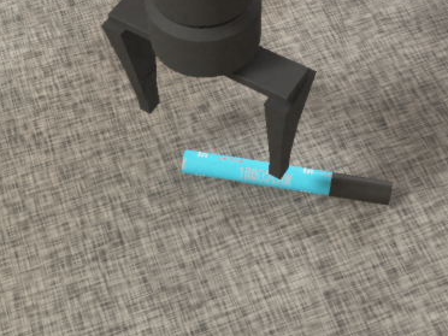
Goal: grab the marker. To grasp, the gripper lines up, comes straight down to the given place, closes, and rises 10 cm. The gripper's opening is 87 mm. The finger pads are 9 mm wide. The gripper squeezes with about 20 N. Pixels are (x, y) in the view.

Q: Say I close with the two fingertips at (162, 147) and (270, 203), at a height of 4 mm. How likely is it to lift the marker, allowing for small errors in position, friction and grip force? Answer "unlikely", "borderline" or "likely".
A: unlikely
